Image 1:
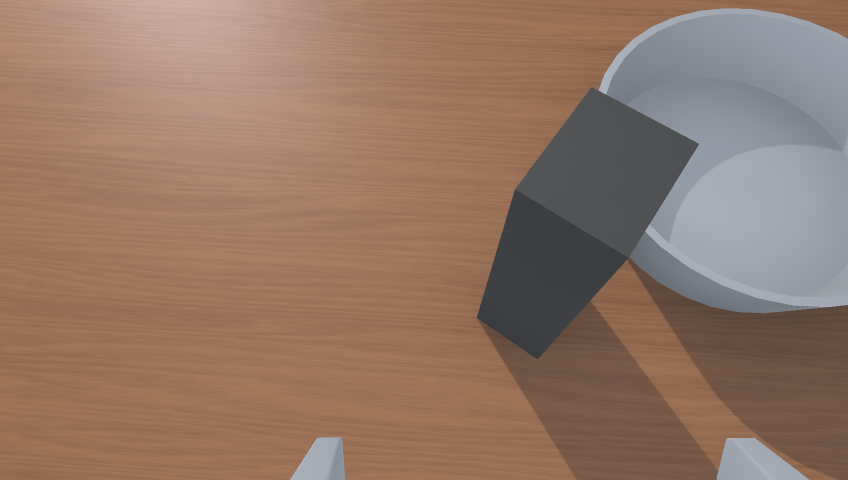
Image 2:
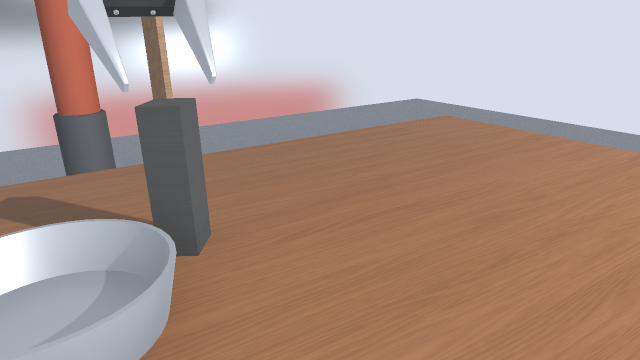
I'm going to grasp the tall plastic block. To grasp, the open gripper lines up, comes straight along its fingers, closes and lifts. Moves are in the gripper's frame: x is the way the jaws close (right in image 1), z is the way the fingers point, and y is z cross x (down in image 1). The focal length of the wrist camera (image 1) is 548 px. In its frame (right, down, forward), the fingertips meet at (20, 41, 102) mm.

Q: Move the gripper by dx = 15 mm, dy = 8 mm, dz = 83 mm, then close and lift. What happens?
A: It slips out as the fingers close.
